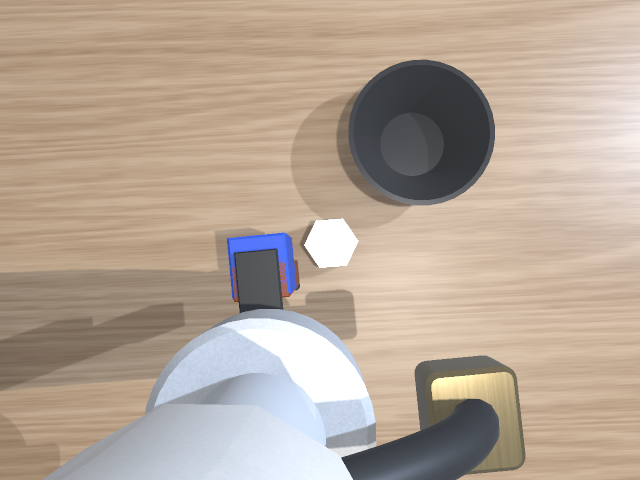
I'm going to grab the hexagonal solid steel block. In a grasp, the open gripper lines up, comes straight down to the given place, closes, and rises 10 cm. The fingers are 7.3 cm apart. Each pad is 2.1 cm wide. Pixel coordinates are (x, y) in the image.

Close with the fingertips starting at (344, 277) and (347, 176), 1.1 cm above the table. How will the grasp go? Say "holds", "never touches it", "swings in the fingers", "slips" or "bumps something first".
bumps something first
